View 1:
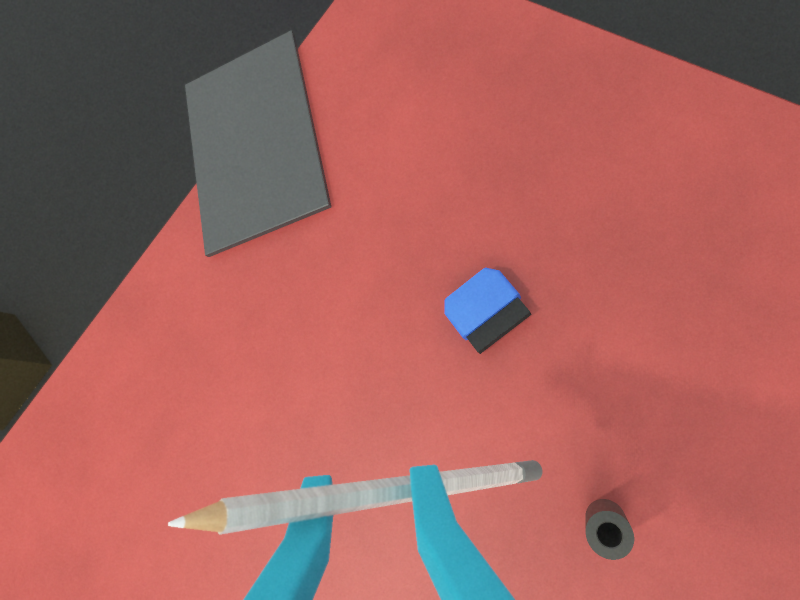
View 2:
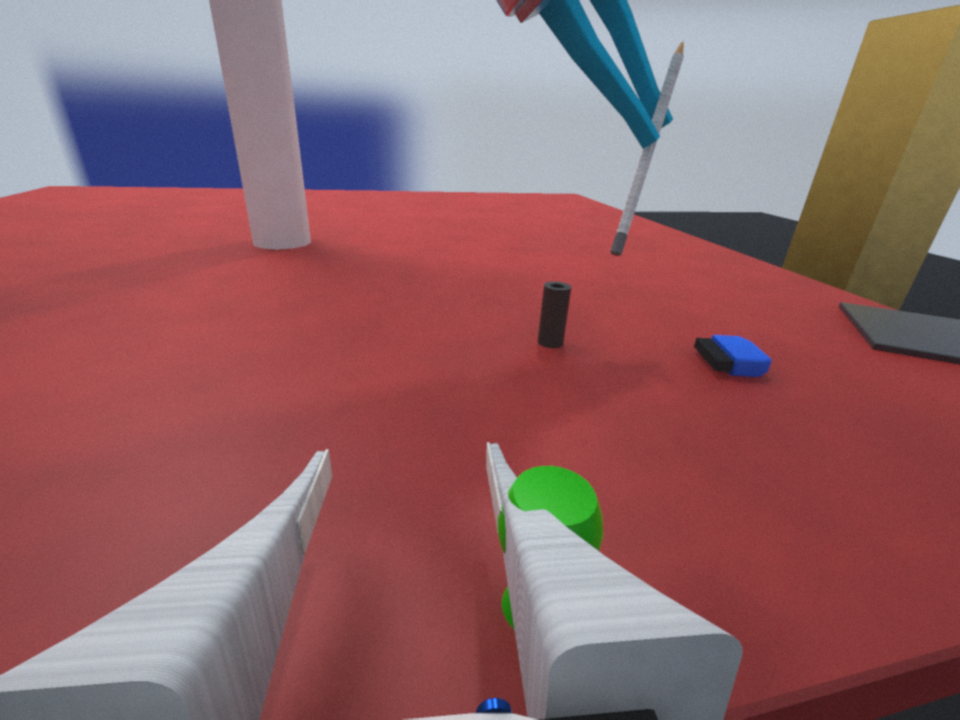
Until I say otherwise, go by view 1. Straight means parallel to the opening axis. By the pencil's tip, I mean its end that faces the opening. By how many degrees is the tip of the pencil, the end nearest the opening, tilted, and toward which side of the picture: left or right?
27° to the right

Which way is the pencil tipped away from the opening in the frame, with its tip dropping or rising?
rising

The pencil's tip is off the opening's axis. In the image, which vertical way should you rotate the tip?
Down

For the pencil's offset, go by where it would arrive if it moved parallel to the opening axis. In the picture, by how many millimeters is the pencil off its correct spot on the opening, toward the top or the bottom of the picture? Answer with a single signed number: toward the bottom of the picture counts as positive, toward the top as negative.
-24 mm

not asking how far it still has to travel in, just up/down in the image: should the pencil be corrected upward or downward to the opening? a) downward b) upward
a

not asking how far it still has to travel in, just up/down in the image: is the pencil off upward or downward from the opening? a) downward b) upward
b

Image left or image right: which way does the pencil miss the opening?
Image left

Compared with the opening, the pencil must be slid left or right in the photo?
Right
